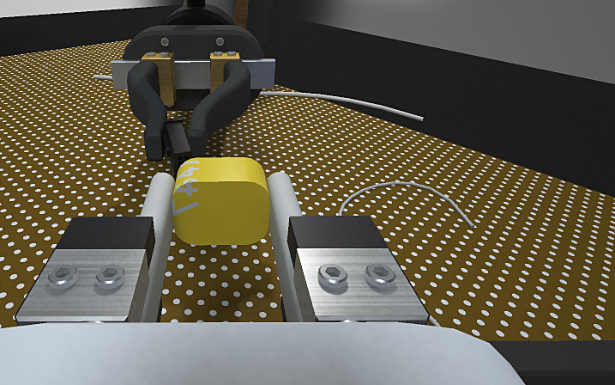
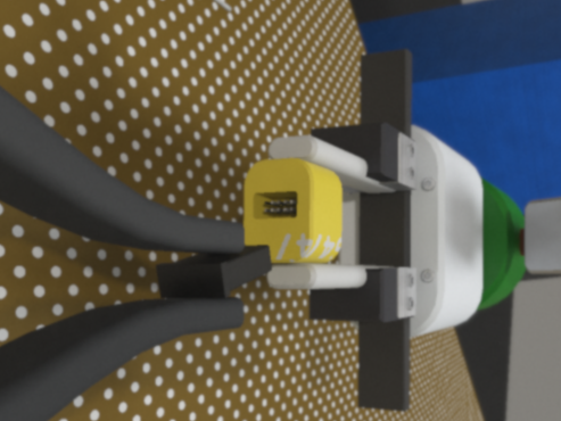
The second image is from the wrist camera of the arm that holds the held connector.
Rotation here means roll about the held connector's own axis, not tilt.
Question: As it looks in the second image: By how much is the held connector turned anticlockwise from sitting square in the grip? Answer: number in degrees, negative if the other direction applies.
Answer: 1
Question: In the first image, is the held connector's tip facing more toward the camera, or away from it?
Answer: toward
